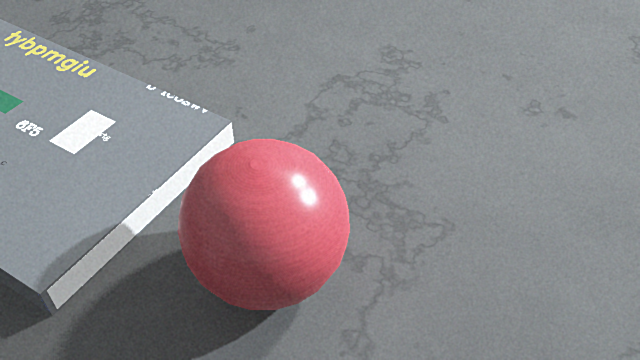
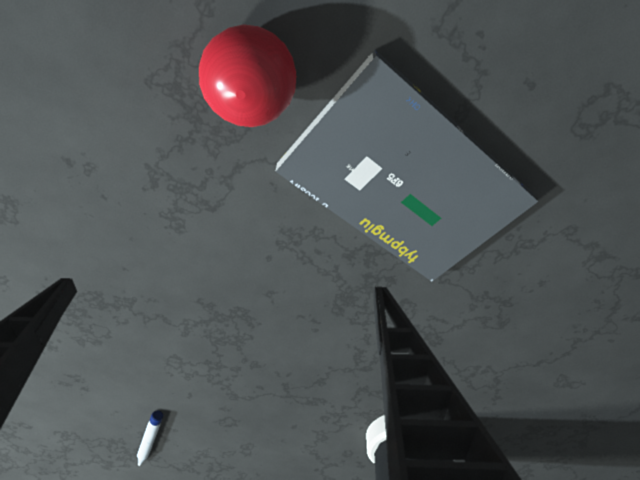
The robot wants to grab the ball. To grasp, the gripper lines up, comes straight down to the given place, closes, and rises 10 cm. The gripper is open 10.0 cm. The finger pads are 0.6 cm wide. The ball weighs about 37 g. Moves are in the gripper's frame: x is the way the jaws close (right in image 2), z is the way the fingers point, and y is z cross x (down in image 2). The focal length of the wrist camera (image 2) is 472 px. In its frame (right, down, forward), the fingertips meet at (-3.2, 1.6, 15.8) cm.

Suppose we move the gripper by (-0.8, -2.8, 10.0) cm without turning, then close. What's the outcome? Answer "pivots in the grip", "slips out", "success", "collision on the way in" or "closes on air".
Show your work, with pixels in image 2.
Open fingertips: (133, 94) and (347, 98)
Their height above the table: 5.2 cm
Way in: clear.
Between the pads: nothing. They close 0.3 cm short of it.
Answer: closes on air

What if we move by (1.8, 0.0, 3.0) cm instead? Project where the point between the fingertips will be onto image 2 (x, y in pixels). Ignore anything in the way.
(286, 235)

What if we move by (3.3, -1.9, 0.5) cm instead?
(324, 236)
